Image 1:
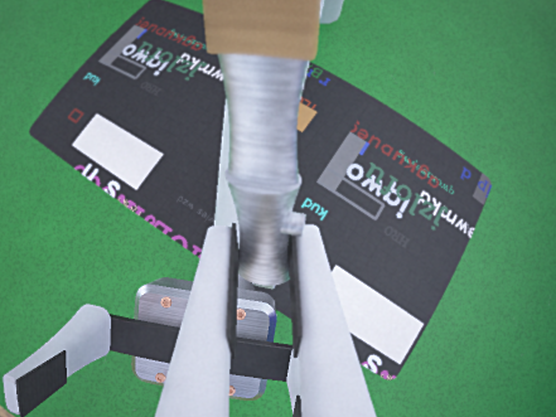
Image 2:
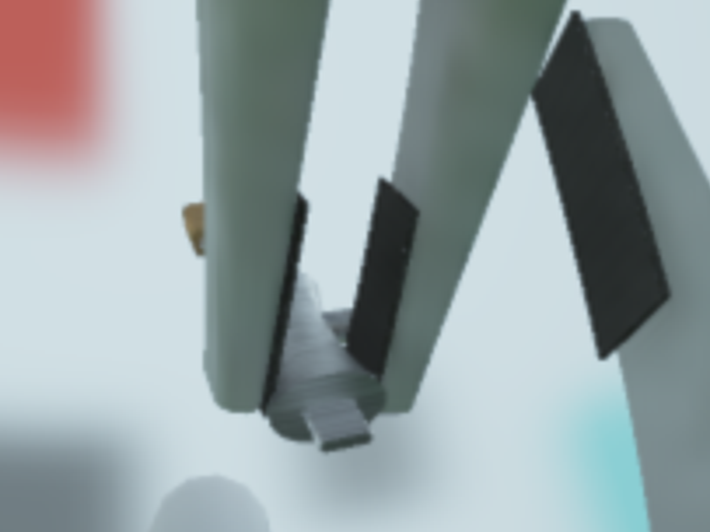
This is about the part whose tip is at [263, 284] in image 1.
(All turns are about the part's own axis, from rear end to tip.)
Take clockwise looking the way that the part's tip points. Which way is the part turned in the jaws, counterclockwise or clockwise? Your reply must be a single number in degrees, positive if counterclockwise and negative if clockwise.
-14
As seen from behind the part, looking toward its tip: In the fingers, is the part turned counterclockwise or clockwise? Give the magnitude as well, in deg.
clockwise, 14°
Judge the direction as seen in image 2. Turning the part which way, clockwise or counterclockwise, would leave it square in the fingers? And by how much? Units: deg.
clockwise, 14°
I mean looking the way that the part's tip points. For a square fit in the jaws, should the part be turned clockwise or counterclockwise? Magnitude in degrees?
counterclockwise, 14°
